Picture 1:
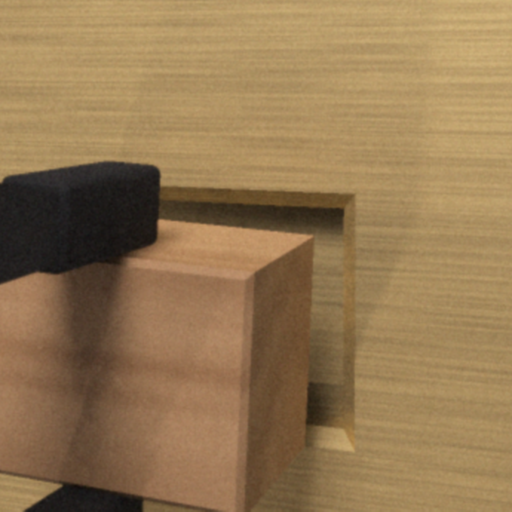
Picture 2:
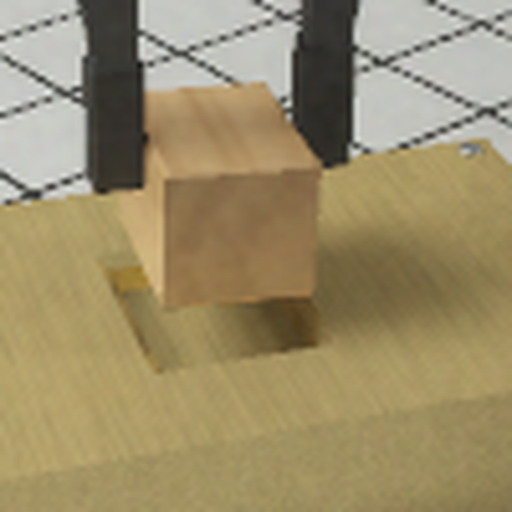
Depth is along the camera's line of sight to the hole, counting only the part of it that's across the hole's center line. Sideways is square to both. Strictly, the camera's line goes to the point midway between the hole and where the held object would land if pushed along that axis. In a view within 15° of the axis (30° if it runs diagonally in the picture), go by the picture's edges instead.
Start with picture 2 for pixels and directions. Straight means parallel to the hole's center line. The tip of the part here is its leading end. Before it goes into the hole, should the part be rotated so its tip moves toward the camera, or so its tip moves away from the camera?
It should be rotated so its tip moves away from the camera.
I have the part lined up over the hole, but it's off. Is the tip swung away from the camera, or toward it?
Toward the camera.
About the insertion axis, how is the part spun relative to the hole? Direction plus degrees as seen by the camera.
CW 3°
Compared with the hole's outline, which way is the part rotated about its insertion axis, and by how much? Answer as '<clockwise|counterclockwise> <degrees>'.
clockwise 3
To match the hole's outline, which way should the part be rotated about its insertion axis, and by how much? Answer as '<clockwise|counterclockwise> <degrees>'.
counterclockwise 3
